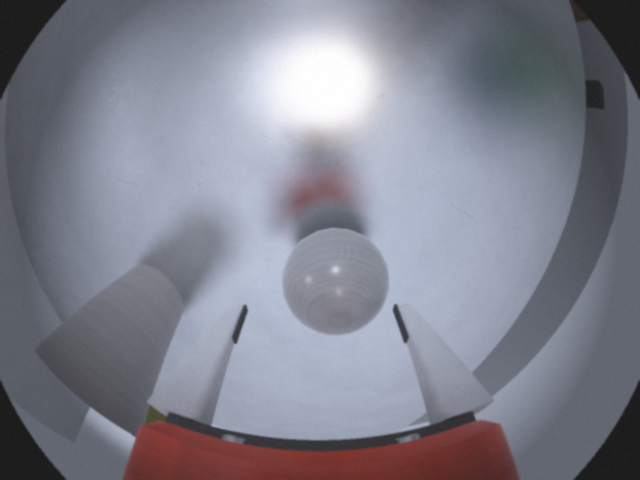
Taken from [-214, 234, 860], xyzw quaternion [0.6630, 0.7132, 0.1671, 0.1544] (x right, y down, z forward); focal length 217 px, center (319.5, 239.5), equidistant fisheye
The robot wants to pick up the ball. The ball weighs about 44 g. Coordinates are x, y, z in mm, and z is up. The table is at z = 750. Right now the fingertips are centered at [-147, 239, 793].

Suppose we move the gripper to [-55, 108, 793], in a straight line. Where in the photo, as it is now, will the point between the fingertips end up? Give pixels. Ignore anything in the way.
[158, 363]

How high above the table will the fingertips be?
43 mm

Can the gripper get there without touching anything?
No.
